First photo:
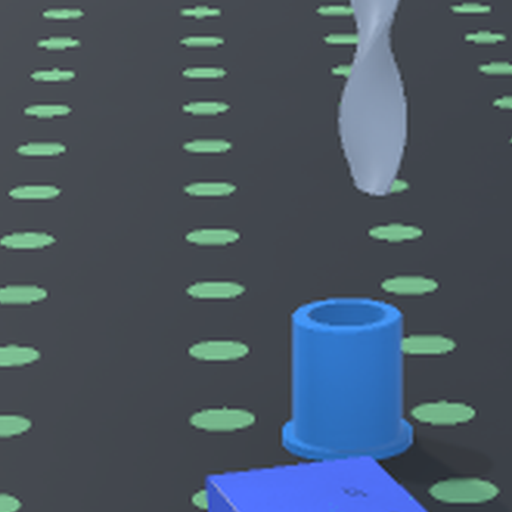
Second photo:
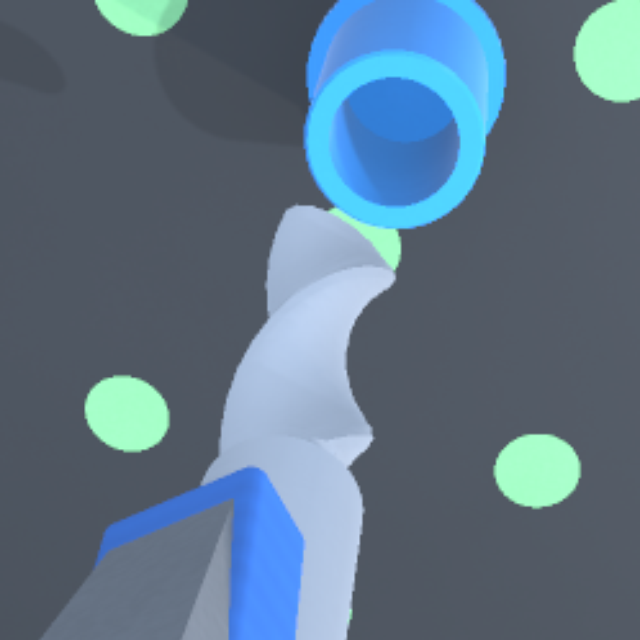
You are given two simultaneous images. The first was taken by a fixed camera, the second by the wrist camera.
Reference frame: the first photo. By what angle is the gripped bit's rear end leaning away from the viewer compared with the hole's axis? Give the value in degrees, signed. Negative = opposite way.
1
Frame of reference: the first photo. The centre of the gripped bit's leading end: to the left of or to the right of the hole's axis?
right
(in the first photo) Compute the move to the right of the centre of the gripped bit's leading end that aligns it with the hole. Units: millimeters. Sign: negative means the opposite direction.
-4.5
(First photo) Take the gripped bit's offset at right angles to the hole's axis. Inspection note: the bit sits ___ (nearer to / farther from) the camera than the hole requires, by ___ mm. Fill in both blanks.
Nearer to, 0.7 mm
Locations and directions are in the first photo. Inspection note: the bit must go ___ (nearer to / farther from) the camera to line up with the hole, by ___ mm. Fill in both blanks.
Farther from, 0.7 mm
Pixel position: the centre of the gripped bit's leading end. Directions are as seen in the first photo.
(372, 186)
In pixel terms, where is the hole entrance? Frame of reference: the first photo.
(347, 314)
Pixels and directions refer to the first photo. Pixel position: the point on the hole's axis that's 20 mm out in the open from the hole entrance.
(347, 206)
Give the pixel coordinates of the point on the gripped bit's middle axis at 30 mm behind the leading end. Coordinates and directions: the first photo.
(373, 21)
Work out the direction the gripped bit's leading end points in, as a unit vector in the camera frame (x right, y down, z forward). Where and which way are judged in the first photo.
[-0.01, 0.98, 0.18]
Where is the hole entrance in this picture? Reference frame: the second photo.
(394, 143)
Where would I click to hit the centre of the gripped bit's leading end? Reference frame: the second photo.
(336, 247)
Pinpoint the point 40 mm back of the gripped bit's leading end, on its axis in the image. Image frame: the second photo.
(291, 456)
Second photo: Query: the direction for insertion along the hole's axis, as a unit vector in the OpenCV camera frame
[0.08, -0.59, 0.80]
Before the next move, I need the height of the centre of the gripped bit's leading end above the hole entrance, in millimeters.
23.8 mm
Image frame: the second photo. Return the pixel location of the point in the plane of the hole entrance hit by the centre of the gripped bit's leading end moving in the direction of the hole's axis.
(356, 161)
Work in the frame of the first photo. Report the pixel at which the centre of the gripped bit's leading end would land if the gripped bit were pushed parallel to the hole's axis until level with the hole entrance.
(372, 315)
